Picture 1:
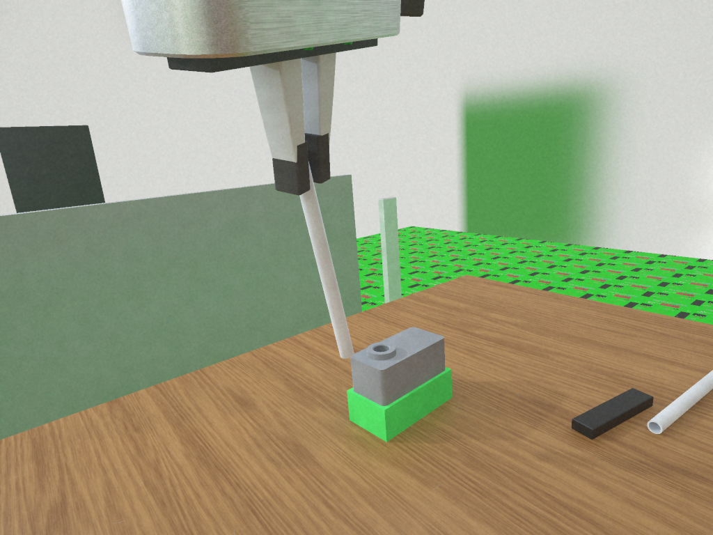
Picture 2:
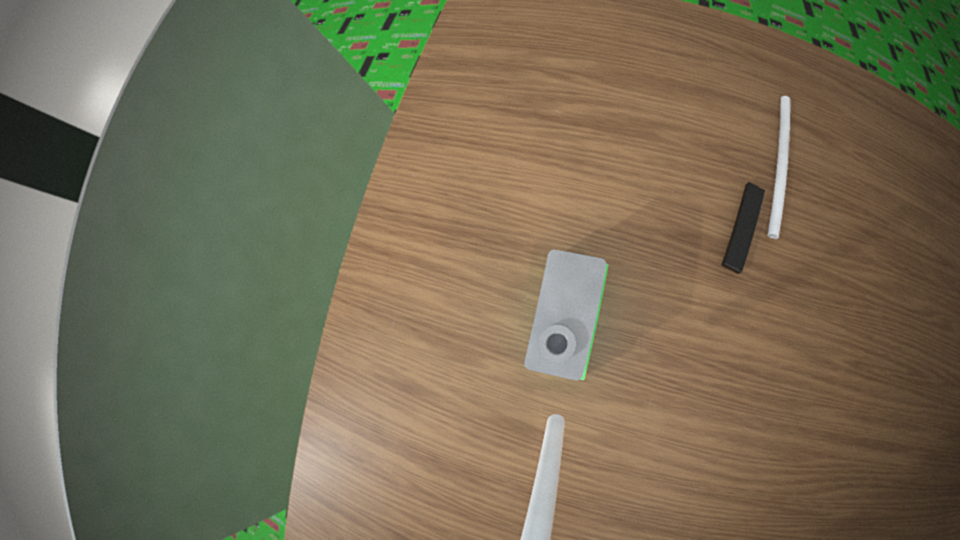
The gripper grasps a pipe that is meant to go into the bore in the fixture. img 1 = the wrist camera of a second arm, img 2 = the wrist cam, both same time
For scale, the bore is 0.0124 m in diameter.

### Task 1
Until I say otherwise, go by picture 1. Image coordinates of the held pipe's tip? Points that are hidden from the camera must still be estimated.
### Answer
[347, 354]
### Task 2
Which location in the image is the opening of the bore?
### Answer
[381, 348]
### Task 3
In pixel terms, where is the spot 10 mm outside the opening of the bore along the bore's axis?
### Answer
[380, 336]
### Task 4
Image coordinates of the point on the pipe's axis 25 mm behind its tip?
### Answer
[339, 323]
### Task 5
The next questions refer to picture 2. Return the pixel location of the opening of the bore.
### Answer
[557, 343]
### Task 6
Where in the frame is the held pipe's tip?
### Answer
[556, 422]
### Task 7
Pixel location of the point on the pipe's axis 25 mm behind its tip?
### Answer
[552, 442]
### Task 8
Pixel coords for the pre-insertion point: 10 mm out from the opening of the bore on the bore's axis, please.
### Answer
[556, 344]
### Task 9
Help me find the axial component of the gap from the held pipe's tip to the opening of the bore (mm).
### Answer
14.2
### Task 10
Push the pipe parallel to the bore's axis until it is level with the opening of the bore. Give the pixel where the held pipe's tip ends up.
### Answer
[557, 416]
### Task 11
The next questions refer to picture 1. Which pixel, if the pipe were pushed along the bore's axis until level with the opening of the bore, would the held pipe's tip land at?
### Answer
[348, 373]
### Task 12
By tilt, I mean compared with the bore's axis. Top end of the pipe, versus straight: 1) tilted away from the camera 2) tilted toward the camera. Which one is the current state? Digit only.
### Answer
2
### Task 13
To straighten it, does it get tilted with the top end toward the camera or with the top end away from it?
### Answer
Top away
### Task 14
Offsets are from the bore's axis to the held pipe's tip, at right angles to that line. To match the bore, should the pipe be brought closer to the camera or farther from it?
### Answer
Farther
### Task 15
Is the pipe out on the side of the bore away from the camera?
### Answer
No
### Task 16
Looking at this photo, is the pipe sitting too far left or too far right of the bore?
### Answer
It's sitting too far left.
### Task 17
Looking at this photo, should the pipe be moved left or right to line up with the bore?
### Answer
It should be moved right.
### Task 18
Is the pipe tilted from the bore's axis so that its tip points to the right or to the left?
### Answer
Right
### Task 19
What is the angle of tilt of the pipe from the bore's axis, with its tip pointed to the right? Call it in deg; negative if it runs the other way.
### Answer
7
